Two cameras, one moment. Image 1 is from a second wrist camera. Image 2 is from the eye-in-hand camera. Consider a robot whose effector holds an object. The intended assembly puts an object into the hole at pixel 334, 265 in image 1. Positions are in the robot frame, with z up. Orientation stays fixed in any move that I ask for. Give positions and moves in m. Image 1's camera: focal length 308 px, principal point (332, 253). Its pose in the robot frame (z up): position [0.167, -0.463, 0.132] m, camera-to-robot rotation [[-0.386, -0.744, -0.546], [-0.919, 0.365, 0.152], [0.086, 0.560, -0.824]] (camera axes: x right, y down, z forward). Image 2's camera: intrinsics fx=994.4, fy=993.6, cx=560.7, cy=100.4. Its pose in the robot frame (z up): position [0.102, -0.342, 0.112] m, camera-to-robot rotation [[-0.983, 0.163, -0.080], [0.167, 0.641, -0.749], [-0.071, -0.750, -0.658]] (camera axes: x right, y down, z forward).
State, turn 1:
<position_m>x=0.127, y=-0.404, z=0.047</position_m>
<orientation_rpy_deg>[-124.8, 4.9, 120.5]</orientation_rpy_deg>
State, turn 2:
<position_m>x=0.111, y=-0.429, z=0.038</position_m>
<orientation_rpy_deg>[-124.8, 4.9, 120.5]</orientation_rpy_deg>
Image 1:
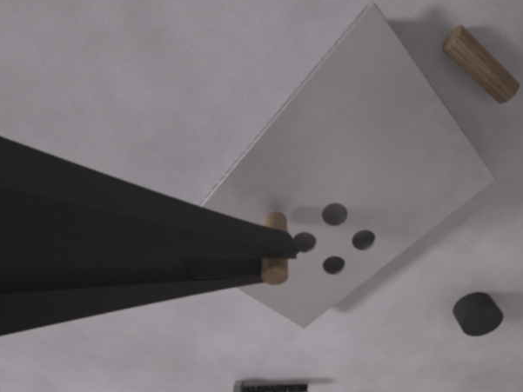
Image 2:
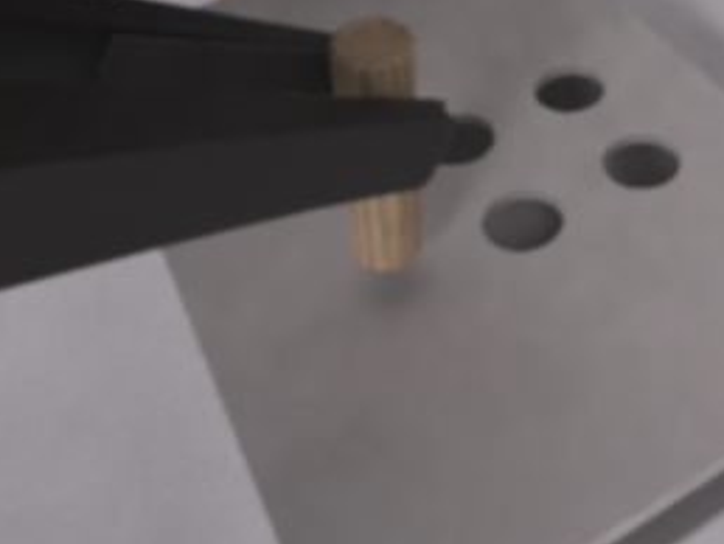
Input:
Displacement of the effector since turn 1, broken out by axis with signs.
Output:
x=-0.016, y=-0.025, z=-0.009

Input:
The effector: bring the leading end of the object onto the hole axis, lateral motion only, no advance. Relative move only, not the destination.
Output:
x=-0.035, y=-0.012, z=0.000

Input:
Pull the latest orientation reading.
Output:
[-124.8, 4.9, 120.5]

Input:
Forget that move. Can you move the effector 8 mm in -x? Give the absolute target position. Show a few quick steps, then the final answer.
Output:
Now at x=0.111, y=-0.429, z=0.038
Move by x=-0.008, y=0.000, z=0.000
x: 0.111 - 0.008 = 0.103
y: -0.429 + 0.000 = -0.429
z: 0.038 + 0.000 = 0.038
Answer: x=0.103, y=-0.429, z=0.038
